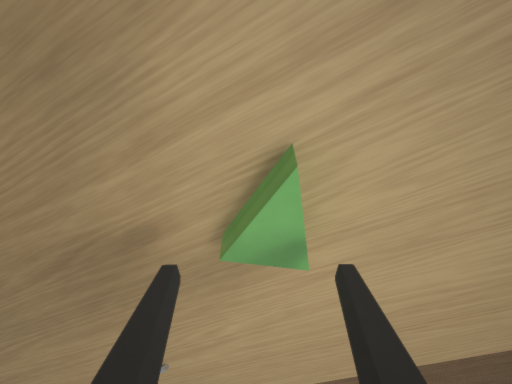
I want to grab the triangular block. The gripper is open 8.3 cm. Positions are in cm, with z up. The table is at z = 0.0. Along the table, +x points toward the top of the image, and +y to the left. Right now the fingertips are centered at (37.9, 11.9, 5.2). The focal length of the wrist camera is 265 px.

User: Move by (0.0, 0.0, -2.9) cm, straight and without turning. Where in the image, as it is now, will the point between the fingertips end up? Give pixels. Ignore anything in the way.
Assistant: (257, 230)

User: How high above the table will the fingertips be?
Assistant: 2.4 cm

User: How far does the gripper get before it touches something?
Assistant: All the way

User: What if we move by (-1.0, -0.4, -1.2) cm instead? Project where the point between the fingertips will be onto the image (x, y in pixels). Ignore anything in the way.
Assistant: (264, 262)

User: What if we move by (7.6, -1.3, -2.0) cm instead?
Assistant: (289, 115)

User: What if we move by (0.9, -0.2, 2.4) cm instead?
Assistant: (262, 305)
